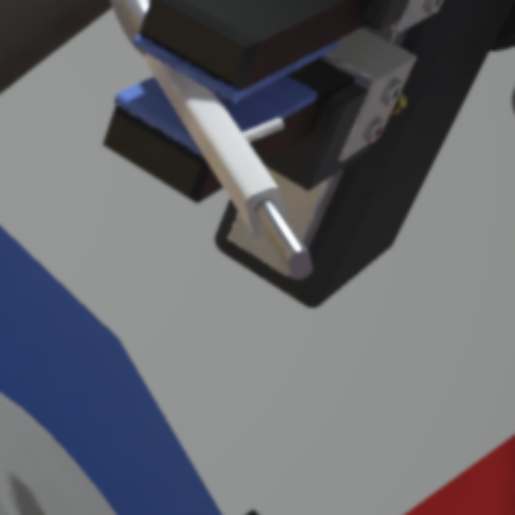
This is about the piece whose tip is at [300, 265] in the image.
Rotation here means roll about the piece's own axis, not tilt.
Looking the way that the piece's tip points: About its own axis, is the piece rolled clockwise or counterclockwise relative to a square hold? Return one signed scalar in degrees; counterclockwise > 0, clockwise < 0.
-31.3
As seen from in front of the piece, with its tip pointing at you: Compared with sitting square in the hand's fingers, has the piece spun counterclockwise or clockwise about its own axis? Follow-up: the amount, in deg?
31.3 degrees counterclockwise
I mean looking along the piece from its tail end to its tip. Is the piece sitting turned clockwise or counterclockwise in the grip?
clockwise
